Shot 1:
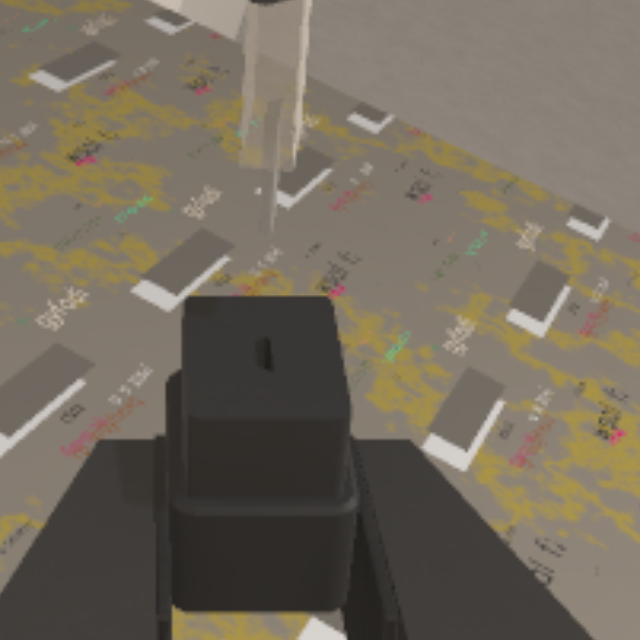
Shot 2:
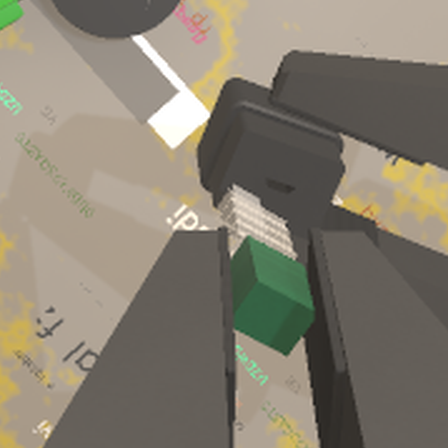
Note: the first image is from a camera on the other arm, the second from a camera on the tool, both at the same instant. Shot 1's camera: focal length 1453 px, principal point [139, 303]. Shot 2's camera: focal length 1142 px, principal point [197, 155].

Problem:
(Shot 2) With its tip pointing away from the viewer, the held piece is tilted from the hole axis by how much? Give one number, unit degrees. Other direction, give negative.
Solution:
0
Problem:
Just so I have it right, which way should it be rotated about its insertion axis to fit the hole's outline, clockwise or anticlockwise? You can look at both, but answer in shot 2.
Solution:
Anticlockwise
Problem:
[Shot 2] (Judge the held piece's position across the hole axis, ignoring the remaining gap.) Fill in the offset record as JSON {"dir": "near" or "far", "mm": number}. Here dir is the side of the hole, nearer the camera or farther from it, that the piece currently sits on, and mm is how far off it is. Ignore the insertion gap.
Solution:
{"dir": "near", "mm": 4.6}
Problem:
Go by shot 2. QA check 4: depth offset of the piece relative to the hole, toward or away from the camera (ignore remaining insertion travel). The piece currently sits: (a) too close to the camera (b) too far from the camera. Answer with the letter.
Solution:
a
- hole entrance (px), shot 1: [263, 353]
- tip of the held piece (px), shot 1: [266, 223]
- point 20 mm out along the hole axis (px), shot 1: [275, 167]
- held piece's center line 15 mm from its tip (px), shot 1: [275, 77]
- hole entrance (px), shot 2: [279, 186]
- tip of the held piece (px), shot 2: [243, 194]
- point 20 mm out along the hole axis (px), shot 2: [295, 240]
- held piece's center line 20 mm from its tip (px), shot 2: [257, 251]
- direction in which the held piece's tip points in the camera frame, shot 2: [-0.05, -0.37, 0.93]
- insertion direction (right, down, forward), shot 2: [-0.05, -0.37, 0.93]
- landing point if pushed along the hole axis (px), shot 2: [238, 170]
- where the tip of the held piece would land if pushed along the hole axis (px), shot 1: [261, 306]
